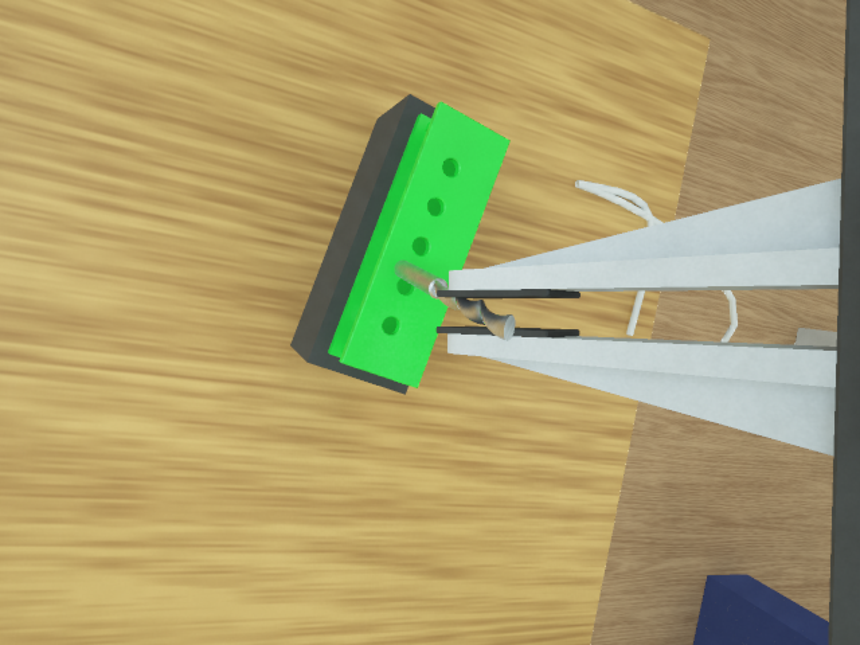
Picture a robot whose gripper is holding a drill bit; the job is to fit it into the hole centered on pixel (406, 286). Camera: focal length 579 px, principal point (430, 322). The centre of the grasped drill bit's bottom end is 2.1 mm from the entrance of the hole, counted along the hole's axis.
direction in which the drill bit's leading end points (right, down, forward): [-0.35, -0.26, 0.90]

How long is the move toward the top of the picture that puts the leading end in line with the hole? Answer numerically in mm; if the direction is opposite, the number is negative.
-6

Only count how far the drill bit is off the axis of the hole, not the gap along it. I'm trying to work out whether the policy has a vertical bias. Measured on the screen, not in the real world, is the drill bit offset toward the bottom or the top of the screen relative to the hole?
Top
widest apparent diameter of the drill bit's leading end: 14 px
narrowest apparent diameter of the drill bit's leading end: 13 px
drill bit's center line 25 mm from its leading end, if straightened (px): (429, 270)
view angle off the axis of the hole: 20°
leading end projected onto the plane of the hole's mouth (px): (400, 268)

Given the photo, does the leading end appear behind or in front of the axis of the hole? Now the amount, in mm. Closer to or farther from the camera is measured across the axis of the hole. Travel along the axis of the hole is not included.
3 mm in front

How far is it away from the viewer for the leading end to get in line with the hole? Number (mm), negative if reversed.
3
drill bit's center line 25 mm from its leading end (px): (428, 283)

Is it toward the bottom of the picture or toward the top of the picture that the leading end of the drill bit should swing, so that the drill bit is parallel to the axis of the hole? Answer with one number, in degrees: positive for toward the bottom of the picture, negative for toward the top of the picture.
9

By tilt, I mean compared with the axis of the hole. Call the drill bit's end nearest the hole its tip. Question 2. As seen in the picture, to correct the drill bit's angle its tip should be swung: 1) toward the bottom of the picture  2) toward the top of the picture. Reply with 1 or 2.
1
